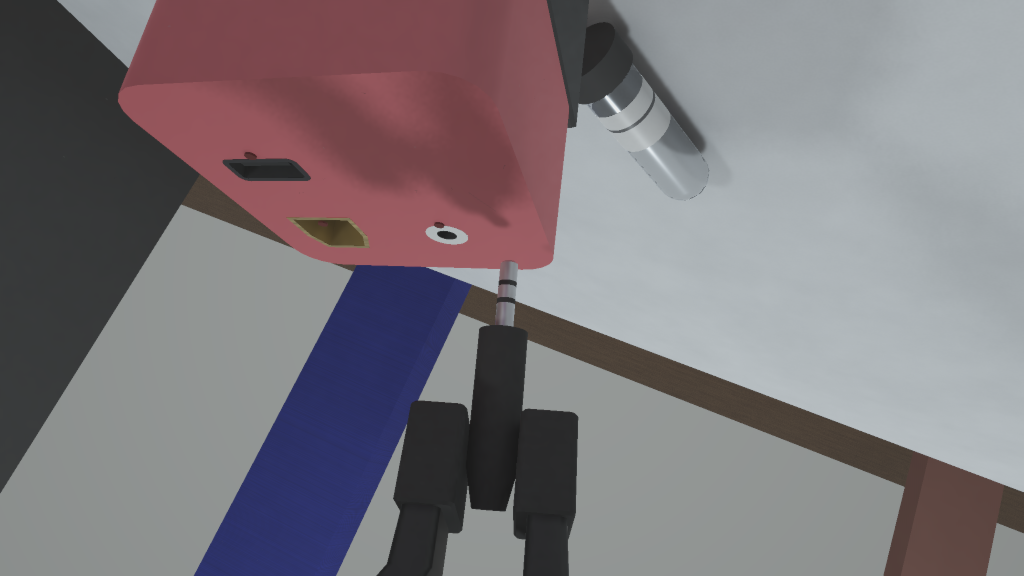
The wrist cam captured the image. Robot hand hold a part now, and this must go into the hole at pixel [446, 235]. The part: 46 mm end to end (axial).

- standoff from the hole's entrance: 6.2 mm
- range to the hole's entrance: 13.1 cm
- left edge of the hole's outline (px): [436, 233]
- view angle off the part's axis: 69°
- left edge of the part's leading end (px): [503, 261]
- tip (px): [509, 262]
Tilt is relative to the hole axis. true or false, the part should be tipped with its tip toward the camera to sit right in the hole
false
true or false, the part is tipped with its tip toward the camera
true
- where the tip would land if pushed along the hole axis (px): [513, 233]
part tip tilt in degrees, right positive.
-3
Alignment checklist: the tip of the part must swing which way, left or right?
right
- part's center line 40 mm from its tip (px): [491, 475]
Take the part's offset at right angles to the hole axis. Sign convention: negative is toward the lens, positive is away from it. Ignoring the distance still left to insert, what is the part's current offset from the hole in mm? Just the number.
-5.9
